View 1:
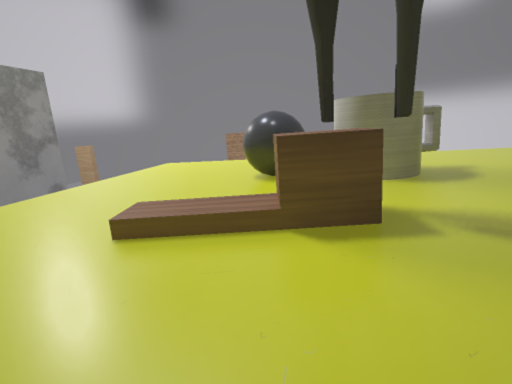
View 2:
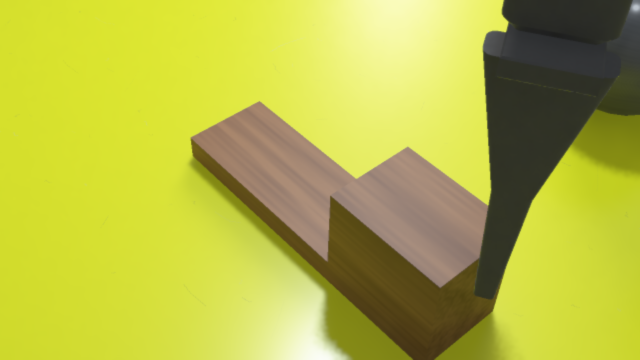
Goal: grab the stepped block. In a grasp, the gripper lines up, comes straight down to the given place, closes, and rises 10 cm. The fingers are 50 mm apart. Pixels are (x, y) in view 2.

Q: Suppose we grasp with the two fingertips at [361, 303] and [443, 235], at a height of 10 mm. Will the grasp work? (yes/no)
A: yes
